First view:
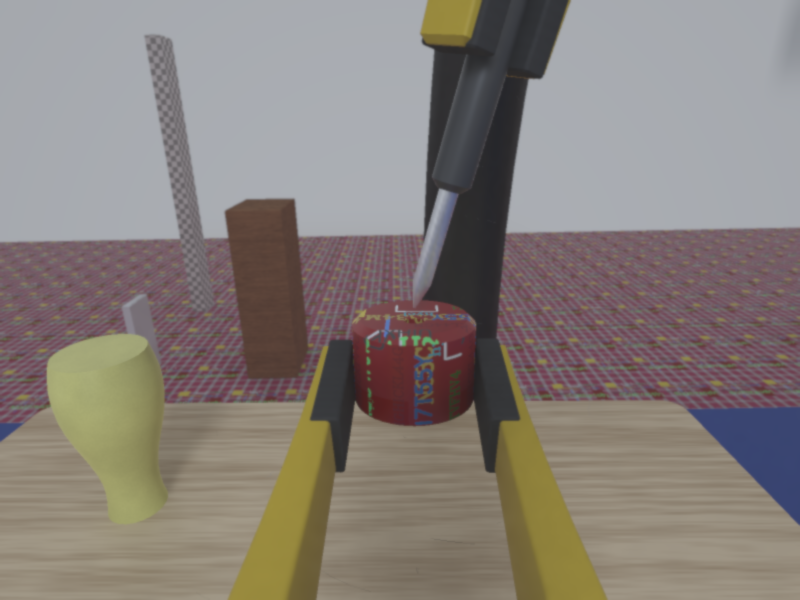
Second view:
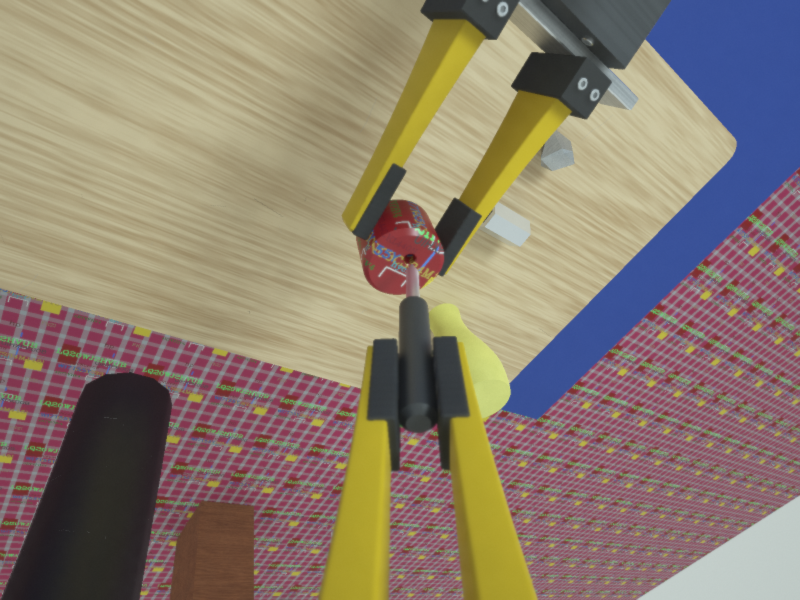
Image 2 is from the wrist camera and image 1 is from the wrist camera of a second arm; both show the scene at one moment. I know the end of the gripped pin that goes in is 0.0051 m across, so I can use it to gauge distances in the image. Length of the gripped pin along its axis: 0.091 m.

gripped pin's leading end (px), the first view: (414, 307)
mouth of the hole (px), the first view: (414, 319)
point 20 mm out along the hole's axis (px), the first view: (413, 249)
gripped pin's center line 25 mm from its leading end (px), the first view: (440, 220)
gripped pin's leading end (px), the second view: (411, 264)
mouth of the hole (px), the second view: (409, 259)
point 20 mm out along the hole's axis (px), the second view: (420, 289)
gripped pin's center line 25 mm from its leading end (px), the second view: (412, 294)
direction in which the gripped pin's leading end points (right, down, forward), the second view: [0.00, -0.50, 0.86]
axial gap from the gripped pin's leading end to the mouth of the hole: 3.6 mm
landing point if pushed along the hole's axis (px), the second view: (409, 259)
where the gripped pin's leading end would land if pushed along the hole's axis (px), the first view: (414, 319)
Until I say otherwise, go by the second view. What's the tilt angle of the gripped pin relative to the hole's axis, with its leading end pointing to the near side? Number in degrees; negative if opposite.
-14
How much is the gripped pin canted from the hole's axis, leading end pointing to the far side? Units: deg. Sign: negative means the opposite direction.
14
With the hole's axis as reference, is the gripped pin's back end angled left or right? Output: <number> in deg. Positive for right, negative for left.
-7
